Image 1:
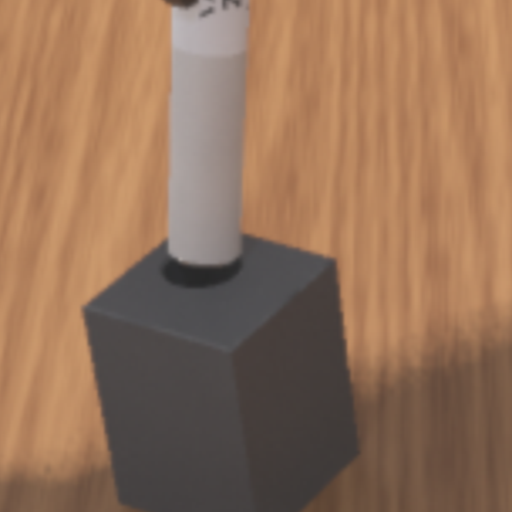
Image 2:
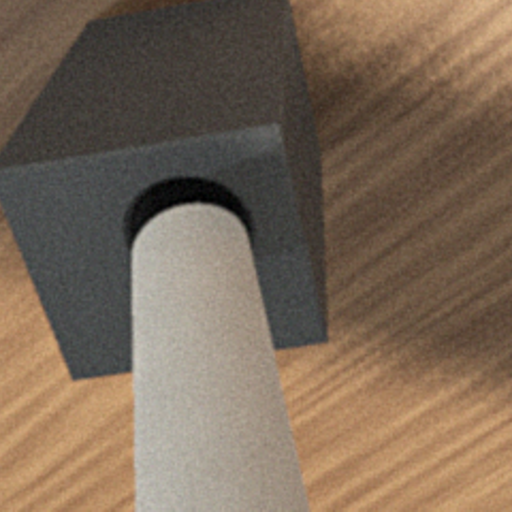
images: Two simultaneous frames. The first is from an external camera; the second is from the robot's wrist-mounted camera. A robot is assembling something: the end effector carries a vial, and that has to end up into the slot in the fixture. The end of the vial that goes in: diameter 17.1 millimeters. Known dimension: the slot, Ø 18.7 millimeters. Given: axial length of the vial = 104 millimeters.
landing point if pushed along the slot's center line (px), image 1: [205, 264]
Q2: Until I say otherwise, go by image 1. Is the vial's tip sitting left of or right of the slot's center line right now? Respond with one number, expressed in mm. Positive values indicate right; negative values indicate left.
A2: 0.9
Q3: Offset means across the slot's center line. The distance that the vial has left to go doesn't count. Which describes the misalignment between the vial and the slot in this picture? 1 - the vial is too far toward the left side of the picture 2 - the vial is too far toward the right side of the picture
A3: 2
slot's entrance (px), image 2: [189, 231]
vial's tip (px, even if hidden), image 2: [190, 248]
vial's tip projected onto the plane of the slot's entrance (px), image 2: [193, 234]
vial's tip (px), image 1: [204, 253]
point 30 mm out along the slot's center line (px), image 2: [153, 400]
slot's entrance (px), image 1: [202, 265]
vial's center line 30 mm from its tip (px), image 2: [211, 421]
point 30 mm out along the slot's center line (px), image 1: [184, 153]
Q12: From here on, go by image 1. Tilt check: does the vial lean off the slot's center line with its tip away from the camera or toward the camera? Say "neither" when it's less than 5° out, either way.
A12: toward
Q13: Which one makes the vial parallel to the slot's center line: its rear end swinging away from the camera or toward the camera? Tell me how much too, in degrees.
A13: toward, 8°
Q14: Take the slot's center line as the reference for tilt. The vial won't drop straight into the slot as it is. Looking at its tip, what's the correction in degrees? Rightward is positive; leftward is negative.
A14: +10°
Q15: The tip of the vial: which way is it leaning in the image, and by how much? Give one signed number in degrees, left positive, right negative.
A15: 10°
